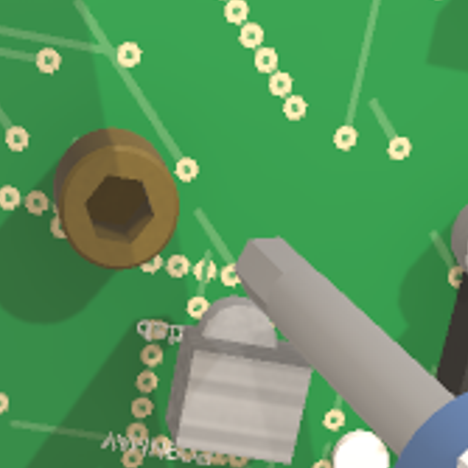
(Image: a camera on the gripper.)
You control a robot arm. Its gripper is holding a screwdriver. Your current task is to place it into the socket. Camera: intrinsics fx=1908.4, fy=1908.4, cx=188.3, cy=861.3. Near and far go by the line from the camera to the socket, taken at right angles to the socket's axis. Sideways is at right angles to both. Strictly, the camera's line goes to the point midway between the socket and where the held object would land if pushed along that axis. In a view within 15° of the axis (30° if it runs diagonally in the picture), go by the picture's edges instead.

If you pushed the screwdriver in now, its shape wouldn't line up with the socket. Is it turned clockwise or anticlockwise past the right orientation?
It's turned anticlockwise past it.
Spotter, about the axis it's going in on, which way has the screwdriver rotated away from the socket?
Counterclockwise
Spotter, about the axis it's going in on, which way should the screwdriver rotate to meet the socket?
Clockwise
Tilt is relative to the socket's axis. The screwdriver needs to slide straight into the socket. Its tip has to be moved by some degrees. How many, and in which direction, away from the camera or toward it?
5.2 degrees, away from the camera.
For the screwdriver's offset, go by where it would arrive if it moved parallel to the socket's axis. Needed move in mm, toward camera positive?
9.1 mm
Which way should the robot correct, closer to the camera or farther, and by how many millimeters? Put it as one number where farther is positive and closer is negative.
-9.1 mm
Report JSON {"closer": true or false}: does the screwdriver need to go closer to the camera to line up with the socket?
{"closer": true}
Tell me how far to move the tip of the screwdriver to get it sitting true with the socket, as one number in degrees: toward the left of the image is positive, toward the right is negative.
-6.1°
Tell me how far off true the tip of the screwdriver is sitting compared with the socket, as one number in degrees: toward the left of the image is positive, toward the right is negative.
6.1°
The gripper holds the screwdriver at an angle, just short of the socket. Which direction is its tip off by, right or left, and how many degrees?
Left, 6.1 degrees
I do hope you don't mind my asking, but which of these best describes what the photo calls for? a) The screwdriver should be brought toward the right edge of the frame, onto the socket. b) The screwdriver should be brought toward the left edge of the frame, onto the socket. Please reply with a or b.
b
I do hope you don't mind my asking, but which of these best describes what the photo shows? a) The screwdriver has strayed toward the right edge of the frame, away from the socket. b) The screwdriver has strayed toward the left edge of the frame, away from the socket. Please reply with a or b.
a
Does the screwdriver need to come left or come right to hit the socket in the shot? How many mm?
Left, 8.4 mm
